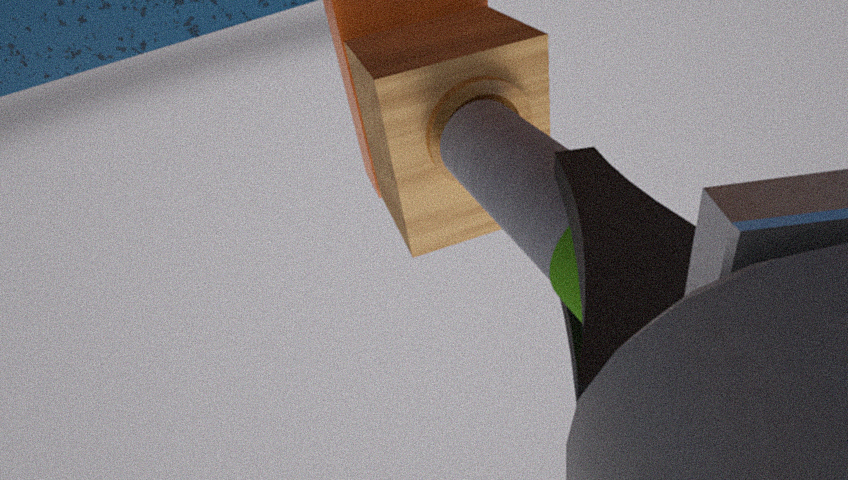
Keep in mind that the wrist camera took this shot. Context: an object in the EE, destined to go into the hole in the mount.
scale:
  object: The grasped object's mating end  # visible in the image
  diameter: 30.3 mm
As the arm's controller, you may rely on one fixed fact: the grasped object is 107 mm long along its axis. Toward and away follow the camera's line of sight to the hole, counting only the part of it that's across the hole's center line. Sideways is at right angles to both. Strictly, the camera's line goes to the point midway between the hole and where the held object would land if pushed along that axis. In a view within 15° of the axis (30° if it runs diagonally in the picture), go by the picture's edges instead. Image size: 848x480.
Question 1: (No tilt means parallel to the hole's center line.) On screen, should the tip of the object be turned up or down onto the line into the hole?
up
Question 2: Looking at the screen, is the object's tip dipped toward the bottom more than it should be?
Yes
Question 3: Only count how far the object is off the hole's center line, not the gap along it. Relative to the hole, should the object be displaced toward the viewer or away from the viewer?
Away from the viewer
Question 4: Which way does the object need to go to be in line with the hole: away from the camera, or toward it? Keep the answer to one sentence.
It needs to go away from the camera.
